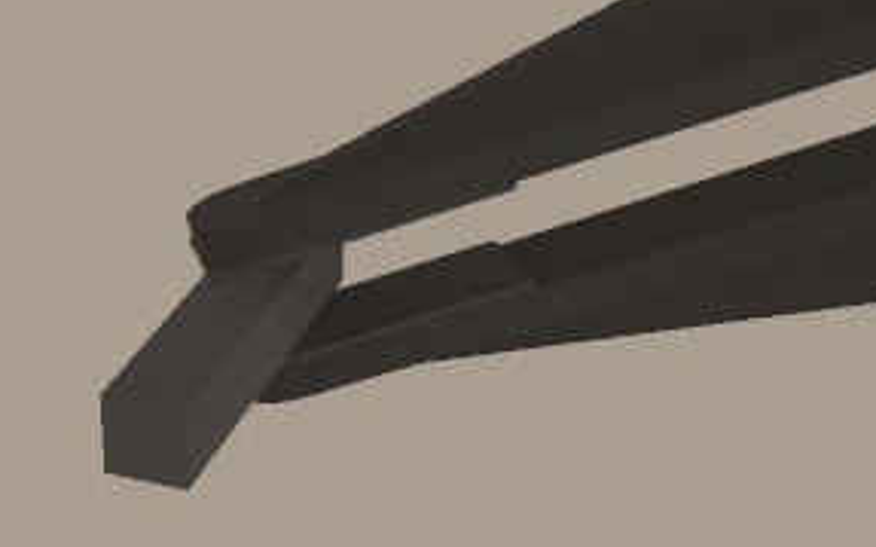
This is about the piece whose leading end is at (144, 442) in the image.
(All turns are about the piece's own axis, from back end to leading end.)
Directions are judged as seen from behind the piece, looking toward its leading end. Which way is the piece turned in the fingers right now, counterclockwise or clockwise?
Counterclockwise

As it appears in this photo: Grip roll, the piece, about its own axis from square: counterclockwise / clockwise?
Clockwise
